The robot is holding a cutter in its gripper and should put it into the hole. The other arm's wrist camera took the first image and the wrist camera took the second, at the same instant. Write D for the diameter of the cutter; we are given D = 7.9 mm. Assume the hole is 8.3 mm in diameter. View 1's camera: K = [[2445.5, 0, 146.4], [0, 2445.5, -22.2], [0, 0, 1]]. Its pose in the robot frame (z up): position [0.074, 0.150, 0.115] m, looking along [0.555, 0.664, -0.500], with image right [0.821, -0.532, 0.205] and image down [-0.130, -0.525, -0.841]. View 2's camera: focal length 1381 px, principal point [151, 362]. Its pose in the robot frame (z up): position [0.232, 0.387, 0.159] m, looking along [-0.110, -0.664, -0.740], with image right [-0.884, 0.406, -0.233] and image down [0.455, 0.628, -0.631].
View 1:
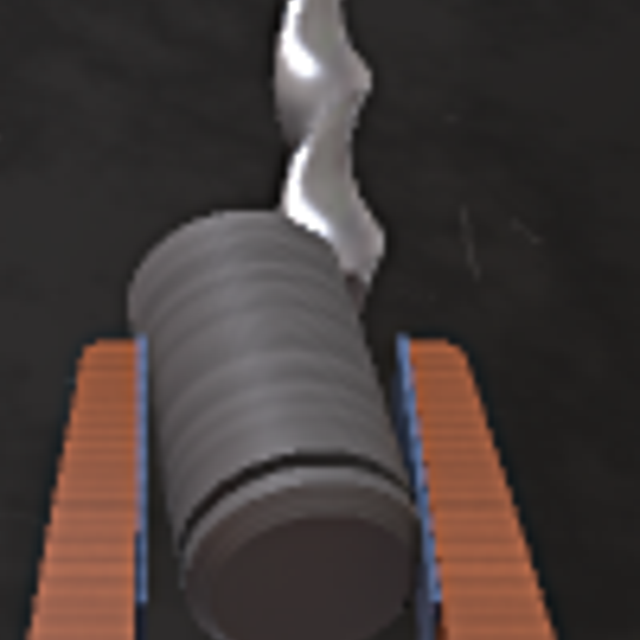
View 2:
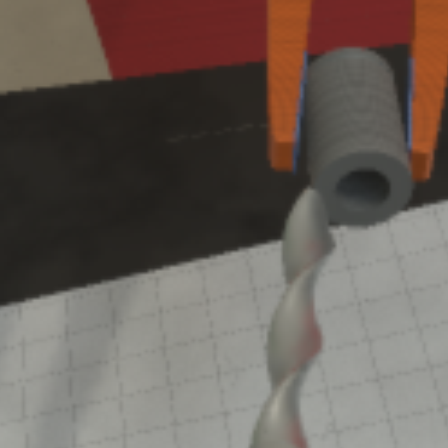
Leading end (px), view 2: [314, 207]
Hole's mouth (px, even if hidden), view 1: [236, 295]
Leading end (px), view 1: [334, 312]
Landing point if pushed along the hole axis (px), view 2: [313, 205]
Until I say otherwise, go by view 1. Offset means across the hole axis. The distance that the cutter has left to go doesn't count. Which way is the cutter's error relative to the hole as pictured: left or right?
Right
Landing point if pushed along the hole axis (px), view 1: [336, 316]
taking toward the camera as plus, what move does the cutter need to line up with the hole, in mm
+4 mm
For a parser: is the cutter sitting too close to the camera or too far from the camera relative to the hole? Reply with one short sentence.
It is too far from the camera.
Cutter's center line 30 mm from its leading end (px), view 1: [322, 60]
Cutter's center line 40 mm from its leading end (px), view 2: [285, 410]
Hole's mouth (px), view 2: [362, 190]
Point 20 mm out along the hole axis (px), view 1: [191, 120]
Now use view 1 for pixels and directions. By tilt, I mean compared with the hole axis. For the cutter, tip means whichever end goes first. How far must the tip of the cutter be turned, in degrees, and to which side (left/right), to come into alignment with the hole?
10 degrees, right
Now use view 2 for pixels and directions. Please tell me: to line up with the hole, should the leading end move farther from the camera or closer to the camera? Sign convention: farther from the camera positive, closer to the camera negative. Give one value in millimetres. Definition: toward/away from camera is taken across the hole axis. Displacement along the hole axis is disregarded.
-2
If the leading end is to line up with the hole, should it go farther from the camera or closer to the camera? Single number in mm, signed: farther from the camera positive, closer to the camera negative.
-2
